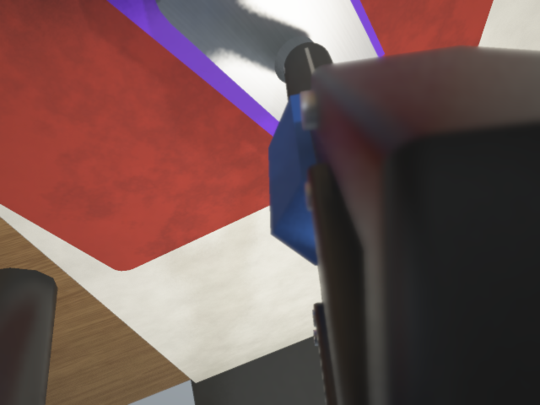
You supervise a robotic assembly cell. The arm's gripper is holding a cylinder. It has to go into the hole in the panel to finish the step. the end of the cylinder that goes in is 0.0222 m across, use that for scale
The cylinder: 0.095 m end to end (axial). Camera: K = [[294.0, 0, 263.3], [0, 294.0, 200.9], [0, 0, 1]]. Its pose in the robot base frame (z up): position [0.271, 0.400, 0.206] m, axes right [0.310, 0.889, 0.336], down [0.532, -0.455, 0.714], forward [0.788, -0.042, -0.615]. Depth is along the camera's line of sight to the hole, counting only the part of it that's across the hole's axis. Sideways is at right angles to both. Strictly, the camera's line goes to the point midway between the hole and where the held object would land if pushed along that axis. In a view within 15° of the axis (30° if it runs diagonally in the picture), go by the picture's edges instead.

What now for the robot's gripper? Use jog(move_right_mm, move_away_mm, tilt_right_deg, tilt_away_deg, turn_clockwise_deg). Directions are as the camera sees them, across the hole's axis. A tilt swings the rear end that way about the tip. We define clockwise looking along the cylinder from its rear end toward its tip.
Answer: jog(-1.6, -0.1, 11, 16, 0)
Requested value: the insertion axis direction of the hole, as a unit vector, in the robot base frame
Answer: [0.00, 0.00, -1.00]
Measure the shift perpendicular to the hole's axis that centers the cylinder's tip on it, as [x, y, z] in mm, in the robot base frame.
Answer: [0.6, -1.5, 0.0]
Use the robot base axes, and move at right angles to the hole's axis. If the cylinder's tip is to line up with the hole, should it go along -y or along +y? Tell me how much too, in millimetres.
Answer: -y, 1.5 mm
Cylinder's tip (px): [307, 67]
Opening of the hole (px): [296, 61]
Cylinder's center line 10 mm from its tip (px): [310, 76]
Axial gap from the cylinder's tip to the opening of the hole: 9.8 mm
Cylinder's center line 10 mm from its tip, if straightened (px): [317, 77]
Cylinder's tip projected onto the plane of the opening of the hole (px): [298, 59]
